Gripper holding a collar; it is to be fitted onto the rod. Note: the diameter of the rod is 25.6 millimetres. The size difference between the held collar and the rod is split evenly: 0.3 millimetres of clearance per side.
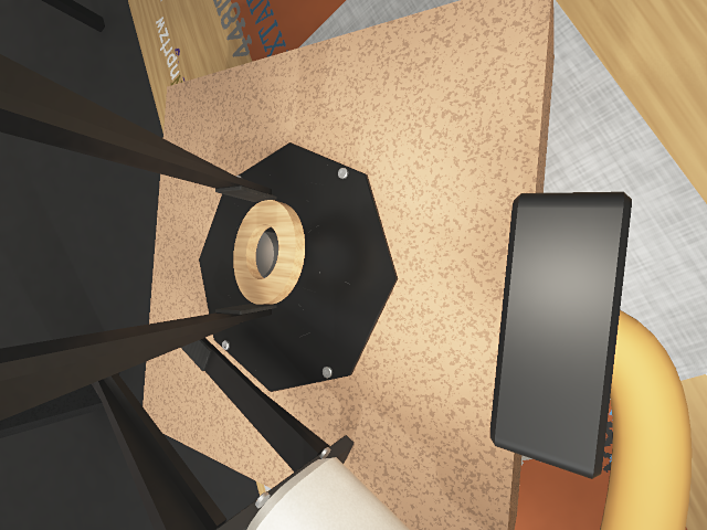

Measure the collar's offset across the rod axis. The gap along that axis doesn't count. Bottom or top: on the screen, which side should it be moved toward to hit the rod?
bottom

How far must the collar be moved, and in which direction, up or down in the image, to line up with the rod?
1.5 mm down

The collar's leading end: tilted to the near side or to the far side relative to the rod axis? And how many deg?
11 degrees to the near side

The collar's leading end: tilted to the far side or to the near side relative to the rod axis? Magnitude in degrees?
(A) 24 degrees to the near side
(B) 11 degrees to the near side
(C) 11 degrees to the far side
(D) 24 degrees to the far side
B

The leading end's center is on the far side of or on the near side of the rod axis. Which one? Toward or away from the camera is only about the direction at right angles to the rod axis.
Near side

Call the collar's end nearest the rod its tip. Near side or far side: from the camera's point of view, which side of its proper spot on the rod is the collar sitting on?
Near side

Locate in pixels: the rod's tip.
(255, 254)

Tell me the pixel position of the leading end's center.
(271, 253)

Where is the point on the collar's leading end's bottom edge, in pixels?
(265, 303)

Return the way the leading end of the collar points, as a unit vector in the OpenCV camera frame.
[0.65, 0.08, 0.75]

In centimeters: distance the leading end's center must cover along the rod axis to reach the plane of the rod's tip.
0.61 cm

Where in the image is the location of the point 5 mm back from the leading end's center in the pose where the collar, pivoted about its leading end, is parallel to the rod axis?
(263, 252)

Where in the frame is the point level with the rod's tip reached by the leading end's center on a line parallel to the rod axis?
(279, 253)

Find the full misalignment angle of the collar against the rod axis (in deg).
12
